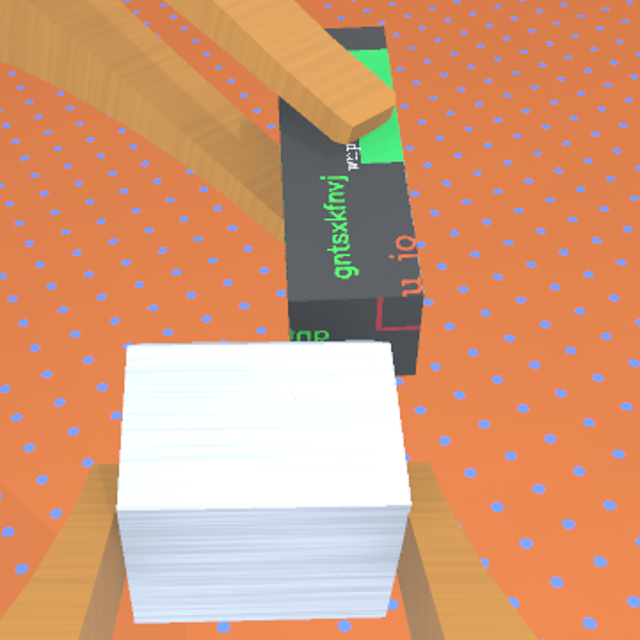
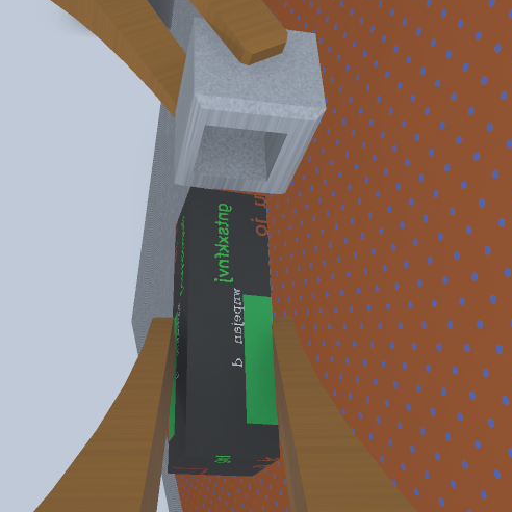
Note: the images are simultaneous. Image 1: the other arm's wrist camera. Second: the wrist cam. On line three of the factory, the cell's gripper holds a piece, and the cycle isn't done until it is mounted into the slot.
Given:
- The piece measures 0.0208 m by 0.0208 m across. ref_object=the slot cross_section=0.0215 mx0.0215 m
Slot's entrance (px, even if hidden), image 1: x=258, y=392
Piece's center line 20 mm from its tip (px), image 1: x=346, y=248
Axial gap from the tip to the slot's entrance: 8 mm
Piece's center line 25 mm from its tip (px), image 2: x=219, y=292
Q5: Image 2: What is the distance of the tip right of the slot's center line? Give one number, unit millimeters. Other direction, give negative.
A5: -6
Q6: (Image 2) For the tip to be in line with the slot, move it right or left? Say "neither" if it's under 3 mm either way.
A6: Right
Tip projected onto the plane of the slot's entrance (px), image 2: x=218, y=186
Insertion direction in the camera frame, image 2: [-0.03, -0.85, 0.53]
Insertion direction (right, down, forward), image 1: [0.04, 0.76, -0.64]
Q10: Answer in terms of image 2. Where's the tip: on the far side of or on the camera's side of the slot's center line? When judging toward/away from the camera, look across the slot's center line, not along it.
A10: Far side
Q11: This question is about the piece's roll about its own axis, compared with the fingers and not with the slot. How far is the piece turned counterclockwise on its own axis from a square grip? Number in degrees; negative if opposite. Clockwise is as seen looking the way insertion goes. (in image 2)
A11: -15
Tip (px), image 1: x=354, y=340
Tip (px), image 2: x=219, y=211
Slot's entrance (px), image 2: x=238, y=154
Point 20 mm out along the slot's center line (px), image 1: x=255, y=295
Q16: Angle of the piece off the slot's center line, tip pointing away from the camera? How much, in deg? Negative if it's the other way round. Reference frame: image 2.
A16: 0
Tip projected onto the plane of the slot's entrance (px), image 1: x=359, y=381
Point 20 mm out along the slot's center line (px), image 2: x=240, y=218
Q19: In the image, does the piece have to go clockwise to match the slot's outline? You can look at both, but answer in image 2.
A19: No.
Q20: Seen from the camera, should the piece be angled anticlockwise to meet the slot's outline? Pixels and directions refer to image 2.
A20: Yes
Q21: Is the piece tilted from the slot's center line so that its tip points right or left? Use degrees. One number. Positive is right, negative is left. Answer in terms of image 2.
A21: 1
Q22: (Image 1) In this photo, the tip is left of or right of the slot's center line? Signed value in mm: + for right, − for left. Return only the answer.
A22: 16
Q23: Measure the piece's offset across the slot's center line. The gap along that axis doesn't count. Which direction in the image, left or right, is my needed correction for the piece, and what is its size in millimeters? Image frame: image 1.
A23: Left, 16 mm
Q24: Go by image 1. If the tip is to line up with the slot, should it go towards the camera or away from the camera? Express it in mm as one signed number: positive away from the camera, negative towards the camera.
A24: 1
